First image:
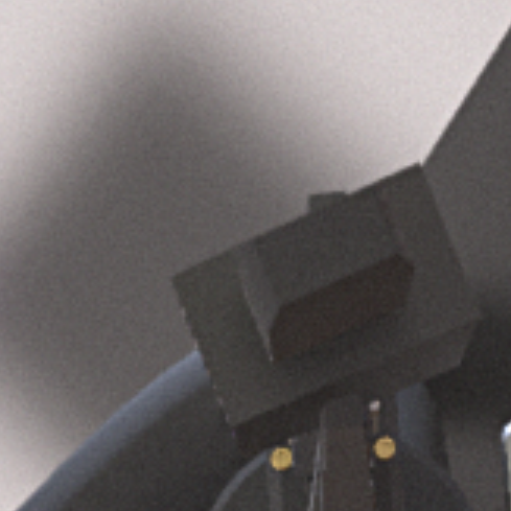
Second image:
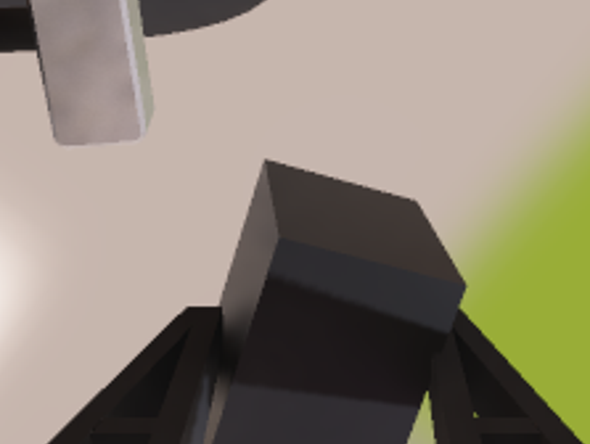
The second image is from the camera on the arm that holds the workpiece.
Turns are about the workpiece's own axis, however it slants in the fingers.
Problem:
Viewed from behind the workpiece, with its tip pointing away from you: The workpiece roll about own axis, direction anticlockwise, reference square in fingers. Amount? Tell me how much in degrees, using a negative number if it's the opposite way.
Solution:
-18.1

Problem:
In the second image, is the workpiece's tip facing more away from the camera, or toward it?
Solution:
away

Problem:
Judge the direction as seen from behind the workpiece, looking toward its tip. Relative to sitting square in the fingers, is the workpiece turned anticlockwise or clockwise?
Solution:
clockwise

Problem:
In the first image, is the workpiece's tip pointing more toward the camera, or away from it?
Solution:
toward

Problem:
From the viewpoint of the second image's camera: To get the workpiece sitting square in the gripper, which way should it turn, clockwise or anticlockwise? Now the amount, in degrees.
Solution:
anticlockwise, 18.1°
